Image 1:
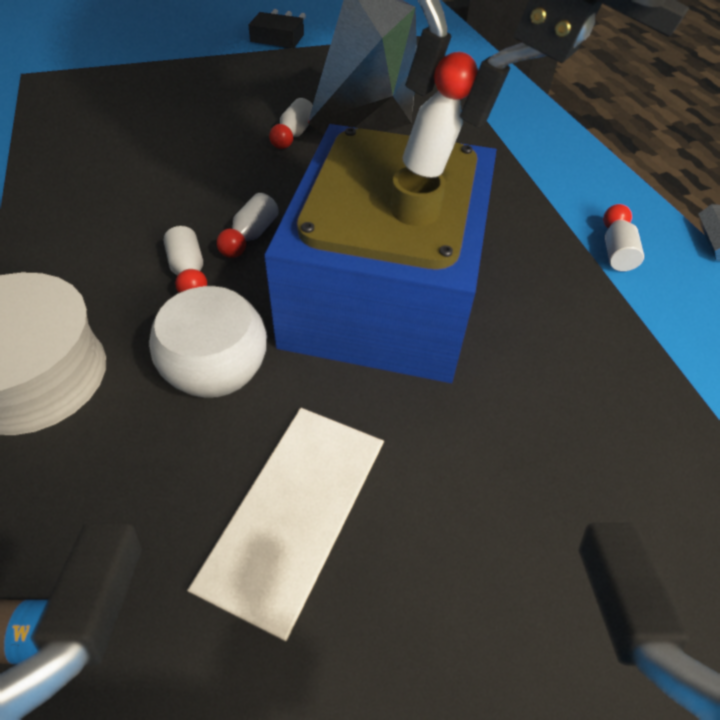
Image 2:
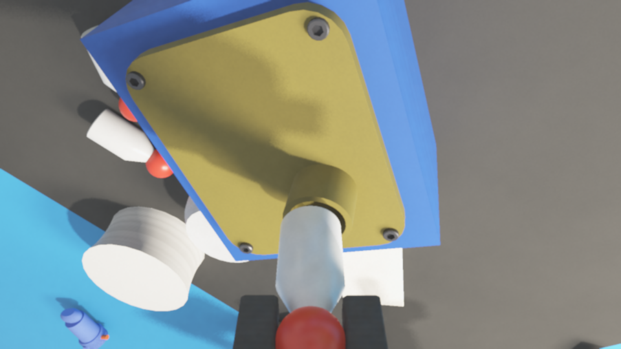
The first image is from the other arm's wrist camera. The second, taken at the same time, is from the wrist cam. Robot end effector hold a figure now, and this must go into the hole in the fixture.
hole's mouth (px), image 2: (317, 222)
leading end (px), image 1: (422, 164)
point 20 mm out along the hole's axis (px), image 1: (425, 133)

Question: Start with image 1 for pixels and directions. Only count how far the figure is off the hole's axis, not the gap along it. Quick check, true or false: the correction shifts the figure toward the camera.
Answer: True

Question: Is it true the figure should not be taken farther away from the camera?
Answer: Yes
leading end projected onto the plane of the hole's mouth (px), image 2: (313, 214)

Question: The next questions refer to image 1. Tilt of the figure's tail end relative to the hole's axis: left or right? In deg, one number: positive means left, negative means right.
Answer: -12

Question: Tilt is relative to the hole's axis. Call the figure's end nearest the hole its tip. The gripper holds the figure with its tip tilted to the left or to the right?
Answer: The tip is tilted to the left.
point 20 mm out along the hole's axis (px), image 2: (303, 280)
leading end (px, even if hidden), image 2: (310, 227)
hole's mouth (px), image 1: (419, 180)
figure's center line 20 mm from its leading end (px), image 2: (310, 285)
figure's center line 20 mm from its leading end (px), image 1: (440, 117)
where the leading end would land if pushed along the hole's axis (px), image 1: (421, 176)
